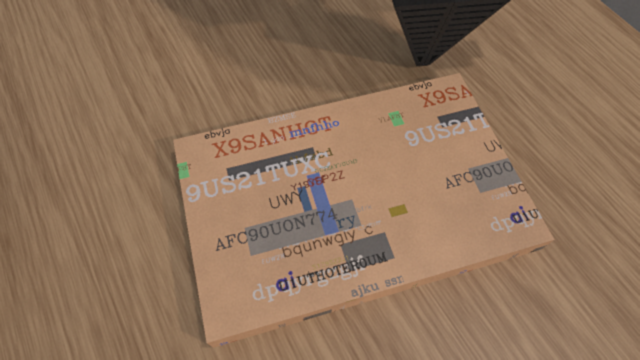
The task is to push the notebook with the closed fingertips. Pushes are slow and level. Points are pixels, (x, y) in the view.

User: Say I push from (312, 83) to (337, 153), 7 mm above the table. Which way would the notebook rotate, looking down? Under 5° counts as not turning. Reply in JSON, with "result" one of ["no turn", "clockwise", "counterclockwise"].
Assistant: {"result": "no turn"}
